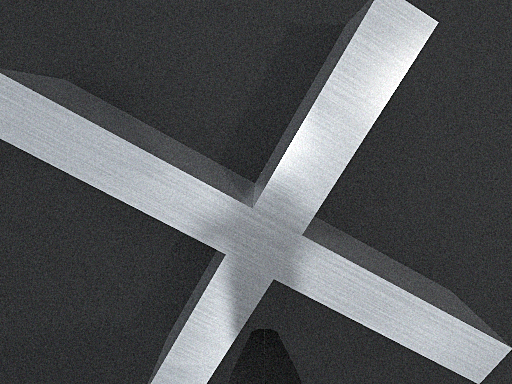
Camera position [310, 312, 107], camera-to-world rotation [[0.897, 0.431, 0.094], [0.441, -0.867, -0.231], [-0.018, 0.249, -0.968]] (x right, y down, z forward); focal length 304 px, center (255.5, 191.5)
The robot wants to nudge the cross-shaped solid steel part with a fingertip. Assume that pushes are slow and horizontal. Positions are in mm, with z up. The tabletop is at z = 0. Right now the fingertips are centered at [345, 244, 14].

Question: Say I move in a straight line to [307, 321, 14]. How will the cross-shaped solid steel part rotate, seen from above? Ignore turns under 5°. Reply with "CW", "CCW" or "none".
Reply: CCW

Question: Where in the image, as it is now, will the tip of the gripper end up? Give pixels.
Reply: [264, 79]

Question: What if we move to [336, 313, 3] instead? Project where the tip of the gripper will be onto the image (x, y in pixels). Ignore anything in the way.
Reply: [330, 145]

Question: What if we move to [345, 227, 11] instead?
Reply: [243, 363]
